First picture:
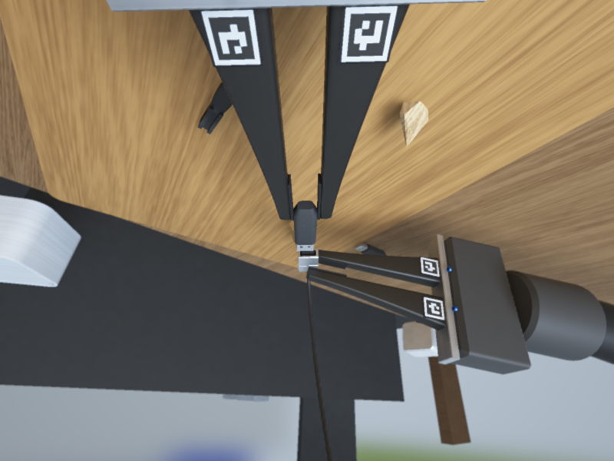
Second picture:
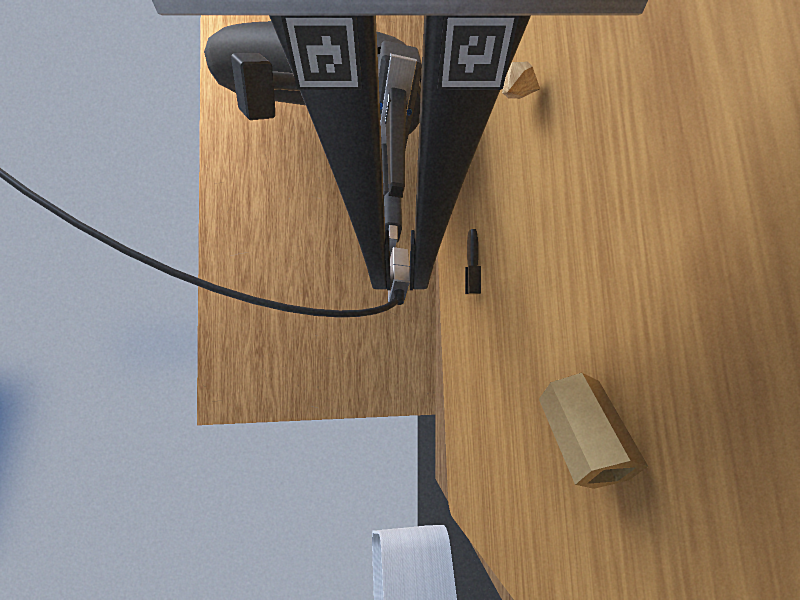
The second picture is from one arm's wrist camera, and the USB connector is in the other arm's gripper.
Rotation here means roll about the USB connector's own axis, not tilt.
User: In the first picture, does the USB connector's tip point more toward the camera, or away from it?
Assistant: Away
